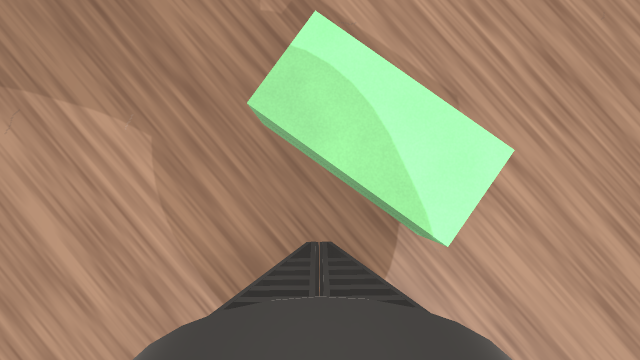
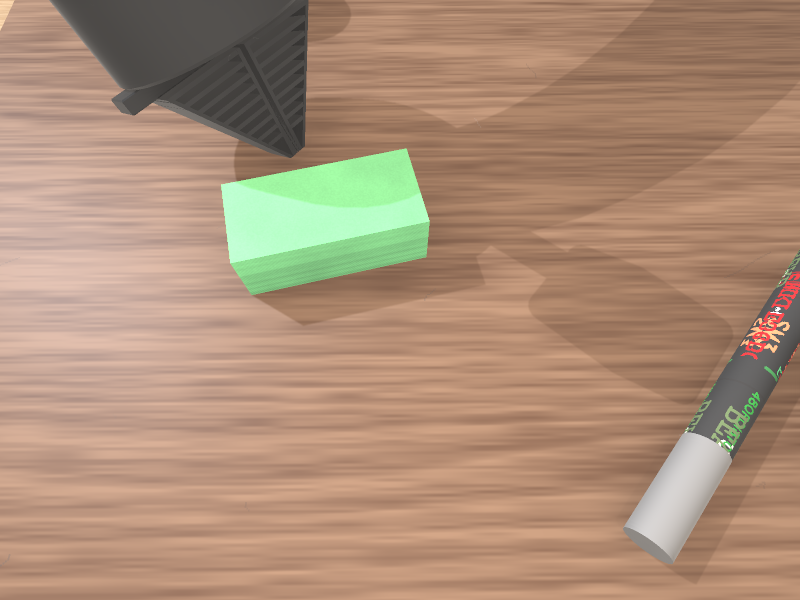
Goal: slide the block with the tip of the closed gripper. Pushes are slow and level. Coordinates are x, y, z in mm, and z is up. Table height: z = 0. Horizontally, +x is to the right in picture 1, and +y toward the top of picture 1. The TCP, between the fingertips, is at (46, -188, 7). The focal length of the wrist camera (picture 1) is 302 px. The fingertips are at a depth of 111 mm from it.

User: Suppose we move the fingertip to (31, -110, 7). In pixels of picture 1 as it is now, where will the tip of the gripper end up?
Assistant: (281, 53)

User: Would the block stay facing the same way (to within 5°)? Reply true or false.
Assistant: false
